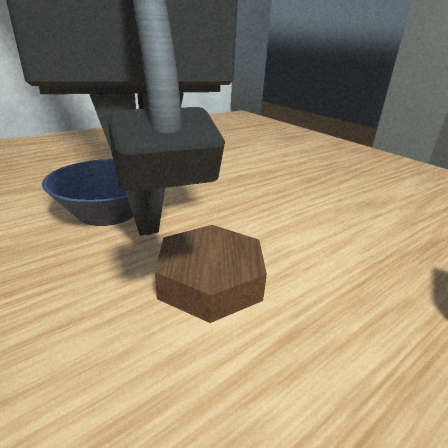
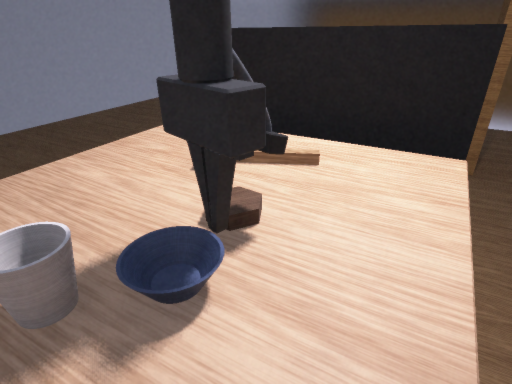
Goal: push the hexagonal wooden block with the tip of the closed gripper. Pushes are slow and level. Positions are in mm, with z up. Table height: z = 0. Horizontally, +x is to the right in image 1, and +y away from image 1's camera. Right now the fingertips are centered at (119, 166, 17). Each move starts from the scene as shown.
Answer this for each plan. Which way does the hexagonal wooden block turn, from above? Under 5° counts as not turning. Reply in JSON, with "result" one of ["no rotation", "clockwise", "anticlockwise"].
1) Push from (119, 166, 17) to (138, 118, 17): {"result": "anticlockwise"}
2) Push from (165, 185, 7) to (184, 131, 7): {"result": "clockwise"}
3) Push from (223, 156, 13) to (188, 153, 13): {"result": "anticlockwise"}
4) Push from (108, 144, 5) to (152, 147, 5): {"result": "clockwise"}
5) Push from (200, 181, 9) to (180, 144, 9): {"result": "no rotation"}
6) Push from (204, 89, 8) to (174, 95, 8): {"result": "clockwise"}
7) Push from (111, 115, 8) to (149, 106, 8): {"result": "anticlockwise"}
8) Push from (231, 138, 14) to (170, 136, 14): {"result": "anticlockwise"}
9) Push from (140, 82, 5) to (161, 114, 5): {"result": "no rotation"}
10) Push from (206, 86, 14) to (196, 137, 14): {"result": "anticlockwise"}
